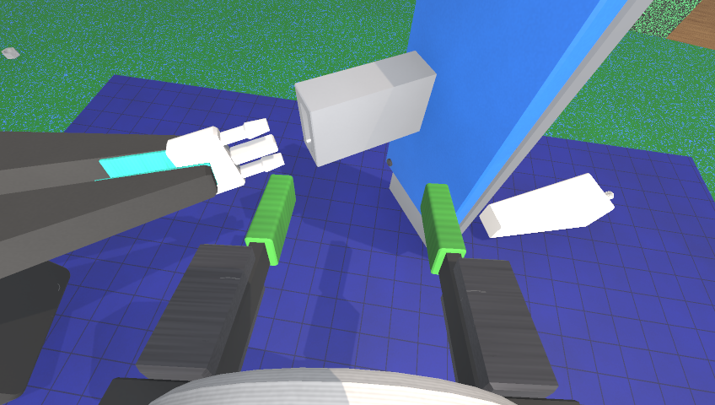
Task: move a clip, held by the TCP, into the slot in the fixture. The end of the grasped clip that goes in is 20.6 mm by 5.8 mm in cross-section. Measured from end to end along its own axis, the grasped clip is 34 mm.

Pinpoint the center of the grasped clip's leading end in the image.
[275, 142]

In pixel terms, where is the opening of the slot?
[306, 129]

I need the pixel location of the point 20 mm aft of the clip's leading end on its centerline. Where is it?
[223, 159]

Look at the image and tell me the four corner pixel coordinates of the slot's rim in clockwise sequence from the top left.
[299, 101], [306, 113], [312, 153], [306, 141]

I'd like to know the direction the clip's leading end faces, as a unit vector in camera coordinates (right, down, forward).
[0.93, -0.34, 0.13]

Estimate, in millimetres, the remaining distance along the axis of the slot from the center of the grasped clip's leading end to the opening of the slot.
13 mm

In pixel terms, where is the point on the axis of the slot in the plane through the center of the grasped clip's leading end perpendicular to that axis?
[274, 139]

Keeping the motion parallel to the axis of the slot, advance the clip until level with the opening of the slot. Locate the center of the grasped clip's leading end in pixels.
[307, 132]

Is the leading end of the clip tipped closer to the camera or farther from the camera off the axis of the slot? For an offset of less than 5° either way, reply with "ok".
closer

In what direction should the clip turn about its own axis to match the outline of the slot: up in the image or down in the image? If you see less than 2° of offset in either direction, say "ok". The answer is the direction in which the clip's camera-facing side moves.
down

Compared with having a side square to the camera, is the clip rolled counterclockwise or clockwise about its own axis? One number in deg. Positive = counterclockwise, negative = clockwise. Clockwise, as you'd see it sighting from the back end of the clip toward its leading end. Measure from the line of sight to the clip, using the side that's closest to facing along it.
-35.0

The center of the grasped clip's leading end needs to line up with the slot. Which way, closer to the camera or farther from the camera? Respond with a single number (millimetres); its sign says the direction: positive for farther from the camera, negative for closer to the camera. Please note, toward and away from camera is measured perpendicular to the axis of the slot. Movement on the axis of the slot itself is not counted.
-1

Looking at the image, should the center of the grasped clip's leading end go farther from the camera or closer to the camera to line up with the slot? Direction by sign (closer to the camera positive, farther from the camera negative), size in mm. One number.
1

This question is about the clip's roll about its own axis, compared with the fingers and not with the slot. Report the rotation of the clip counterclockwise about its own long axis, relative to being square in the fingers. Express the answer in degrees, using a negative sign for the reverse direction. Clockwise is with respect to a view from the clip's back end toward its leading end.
2.2
